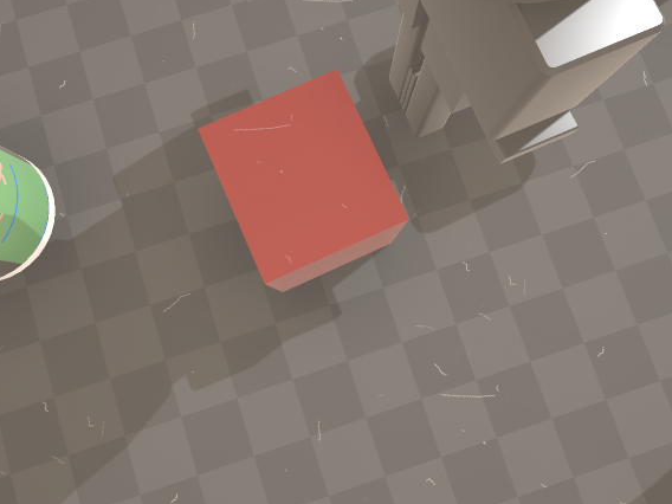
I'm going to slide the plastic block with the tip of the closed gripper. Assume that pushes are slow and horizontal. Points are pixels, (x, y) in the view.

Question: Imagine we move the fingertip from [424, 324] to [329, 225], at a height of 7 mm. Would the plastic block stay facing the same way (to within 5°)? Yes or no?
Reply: Yes
